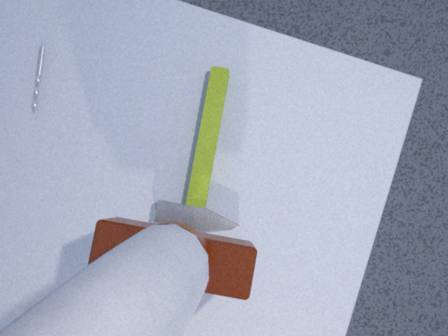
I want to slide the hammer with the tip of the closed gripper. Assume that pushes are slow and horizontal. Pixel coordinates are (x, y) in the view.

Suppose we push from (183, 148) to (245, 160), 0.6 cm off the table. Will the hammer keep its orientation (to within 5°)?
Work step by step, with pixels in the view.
In the view, it goes mostly right.
The center of mass is at (192, 208).
The push's line passes above the center of mass.
Pushing right, above the center of mass, turns it clockwise.
Answer: No.
